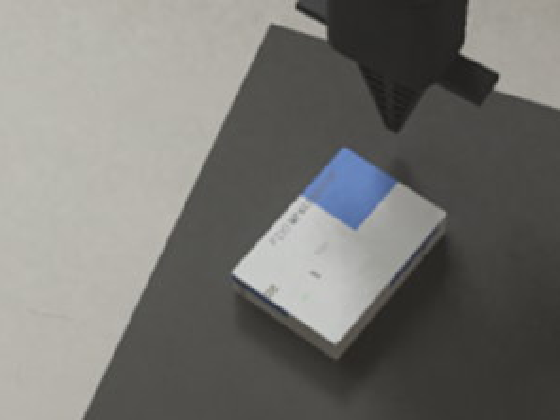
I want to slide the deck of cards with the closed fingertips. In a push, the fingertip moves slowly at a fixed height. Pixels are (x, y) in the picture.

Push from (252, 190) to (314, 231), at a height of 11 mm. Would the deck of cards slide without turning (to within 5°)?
Yes.

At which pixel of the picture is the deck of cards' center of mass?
(340, 251)

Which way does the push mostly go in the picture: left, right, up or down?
right
